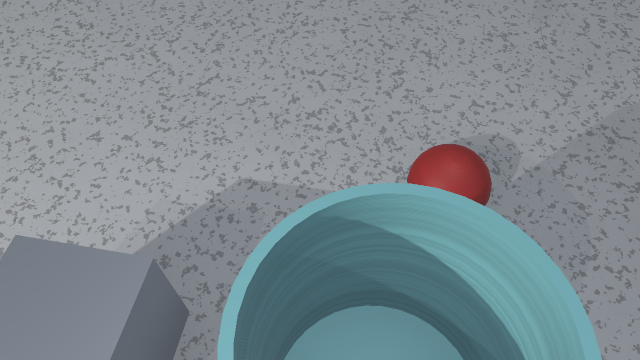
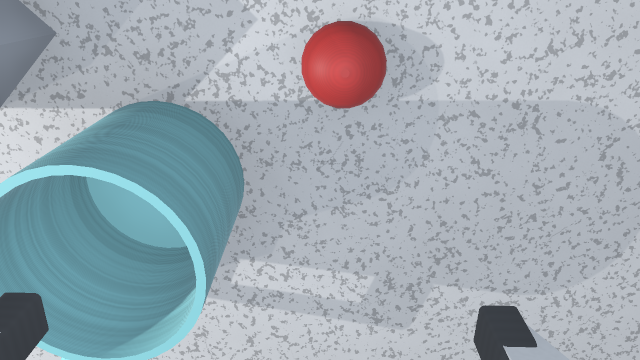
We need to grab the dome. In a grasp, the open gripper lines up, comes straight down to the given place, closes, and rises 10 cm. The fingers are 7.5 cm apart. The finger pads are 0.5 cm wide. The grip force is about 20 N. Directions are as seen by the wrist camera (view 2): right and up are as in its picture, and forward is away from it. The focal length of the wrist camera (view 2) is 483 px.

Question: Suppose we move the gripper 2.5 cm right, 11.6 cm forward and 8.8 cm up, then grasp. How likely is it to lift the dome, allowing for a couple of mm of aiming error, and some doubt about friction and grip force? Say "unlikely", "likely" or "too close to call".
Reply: unlikely

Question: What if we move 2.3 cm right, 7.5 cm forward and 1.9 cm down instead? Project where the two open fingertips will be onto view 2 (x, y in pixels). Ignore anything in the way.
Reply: (244, 308) and (471, 314)
